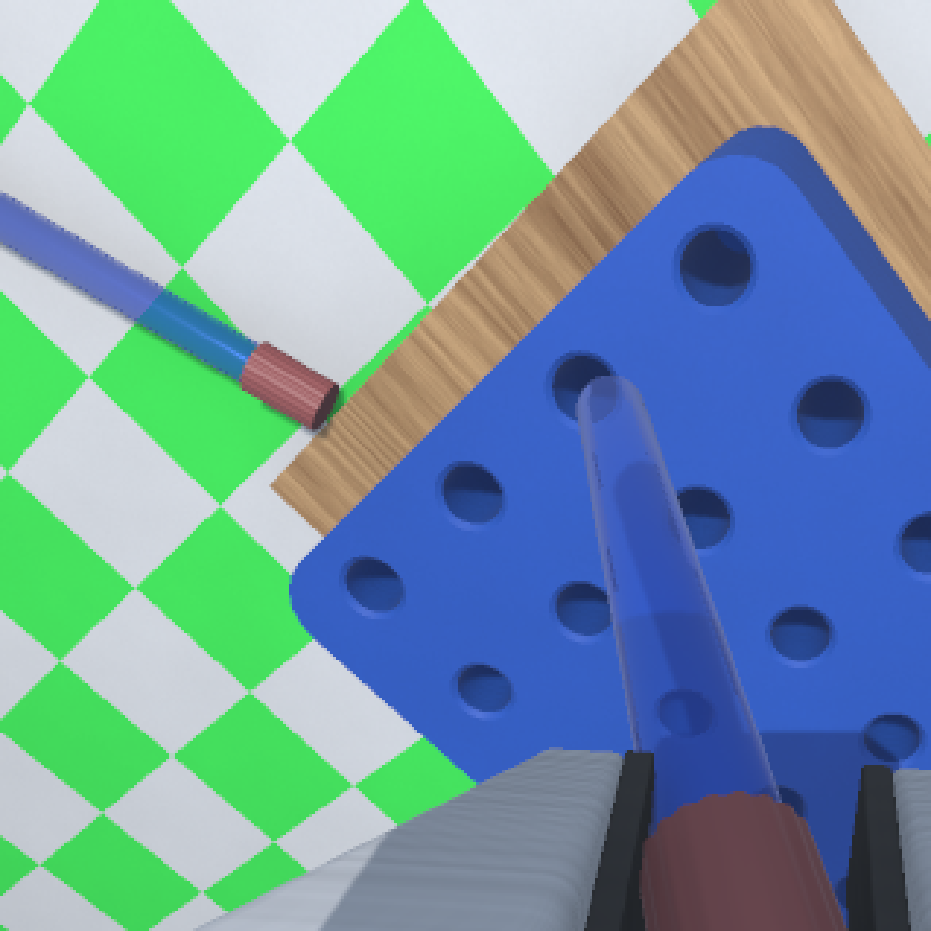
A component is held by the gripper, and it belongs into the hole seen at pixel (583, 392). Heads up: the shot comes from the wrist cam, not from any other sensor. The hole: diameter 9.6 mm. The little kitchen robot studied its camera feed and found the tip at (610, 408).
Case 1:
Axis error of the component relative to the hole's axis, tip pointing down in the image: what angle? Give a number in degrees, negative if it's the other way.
-1
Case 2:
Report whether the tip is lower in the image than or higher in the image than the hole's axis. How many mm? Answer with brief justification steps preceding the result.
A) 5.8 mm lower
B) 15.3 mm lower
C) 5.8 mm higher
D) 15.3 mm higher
Tip at (610, 408), hole at (583, 392)
Gap along the axis ≈ 26.1 mm
Pushed straight in, it lands at (645, 352)
Its miss has a component of 42.0 px up in the image
Scale that way ≈ 7.26 px/mm
Offset = 42.0 / 7.26 = 5.8 mm
Answer: C
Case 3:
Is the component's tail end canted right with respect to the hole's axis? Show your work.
Tip at (610, 408)
50 mm back along its center line: (659, 601)
If it were straight, that would be at (491, 592)
The difference has a component of 162.9 px right
At about 12.17 px/mm, that's 162.9 / 12.17 = 13.4 mm
Its tail end leans asin(13.4 / 50) = 16° that way, so its tip points left
Answer: Yes
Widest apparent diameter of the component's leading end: 62 px
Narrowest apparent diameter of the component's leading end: 61 px
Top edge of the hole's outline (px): (581, 357)
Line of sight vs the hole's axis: 20 degrees
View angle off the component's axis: 18 degrees
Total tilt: 16 degrees
